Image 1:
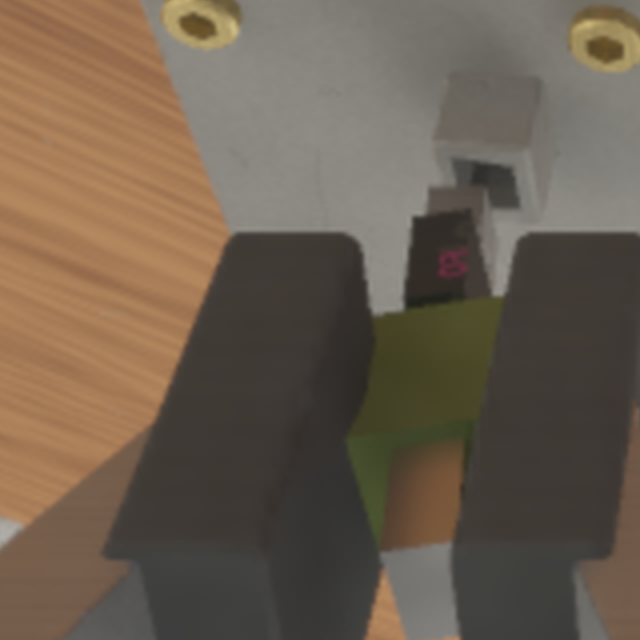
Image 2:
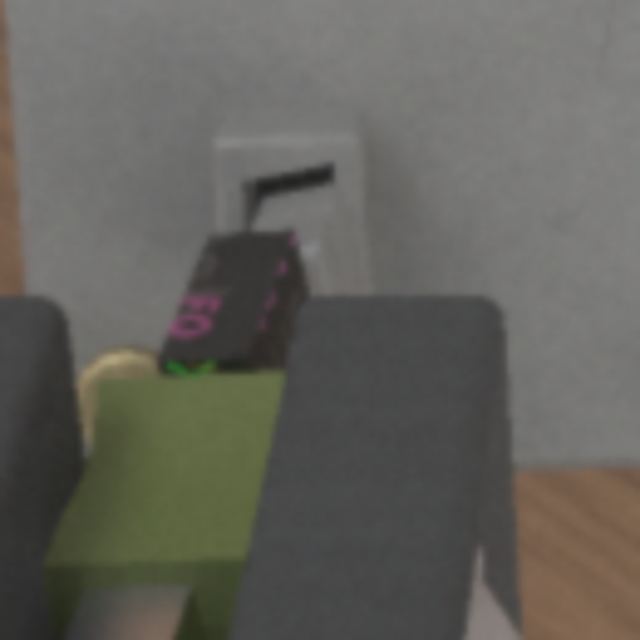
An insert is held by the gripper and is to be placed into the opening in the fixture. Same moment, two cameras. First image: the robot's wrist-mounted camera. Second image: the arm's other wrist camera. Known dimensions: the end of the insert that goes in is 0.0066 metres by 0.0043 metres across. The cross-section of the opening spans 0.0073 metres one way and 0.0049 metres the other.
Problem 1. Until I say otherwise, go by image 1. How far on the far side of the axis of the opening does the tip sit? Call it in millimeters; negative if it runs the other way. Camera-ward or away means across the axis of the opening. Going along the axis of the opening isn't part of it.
0.8

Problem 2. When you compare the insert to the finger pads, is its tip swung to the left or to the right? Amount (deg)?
5 degrees left

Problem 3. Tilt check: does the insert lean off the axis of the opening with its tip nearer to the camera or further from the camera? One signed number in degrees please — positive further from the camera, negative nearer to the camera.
22

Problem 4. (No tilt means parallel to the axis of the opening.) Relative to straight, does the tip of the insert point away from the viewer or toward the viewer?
away

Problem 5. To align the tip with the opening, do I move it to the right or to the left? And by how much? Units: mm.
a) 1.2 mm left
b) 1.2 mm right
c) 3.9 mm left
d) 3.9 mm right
b

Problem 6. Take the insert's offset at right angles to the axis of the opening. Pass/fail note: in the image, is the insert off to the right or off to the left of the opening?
Off to the left

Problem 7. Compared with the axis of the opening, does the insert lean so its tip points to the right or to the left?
Left

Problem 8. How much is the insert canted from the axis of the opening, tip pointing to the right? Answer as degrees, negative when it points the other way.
-5

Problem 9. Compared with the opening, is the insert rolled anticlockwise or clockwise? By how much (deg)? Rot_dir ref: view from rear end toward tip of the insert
6 degrees anticlockwise

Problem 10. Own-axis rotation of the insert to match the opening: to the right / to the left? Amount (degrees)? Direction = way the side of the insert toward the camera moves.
6 degrees right
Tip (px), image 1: [464, 215]
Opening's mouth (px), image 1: [487, 186]
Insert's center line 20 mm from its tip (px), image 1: [451, 366]
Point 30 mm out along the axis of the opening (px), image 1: [411, 515]
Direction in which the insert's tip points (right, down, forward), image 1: [-0.09, -0.54, 0.84]
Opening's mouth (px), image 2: [291, 230]
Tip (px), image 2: [314, 234]
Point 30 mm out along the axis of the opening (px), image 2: [255, 391]
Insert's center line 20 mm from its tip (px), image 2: [227, 468]
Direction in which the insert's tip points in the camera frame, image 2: [0.09, -0.56, 0.83]
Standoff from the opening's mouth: 2.7 mm
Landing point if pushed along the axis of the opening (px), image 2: [317, 222]
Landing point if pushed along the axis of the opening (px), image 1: [471, 188]
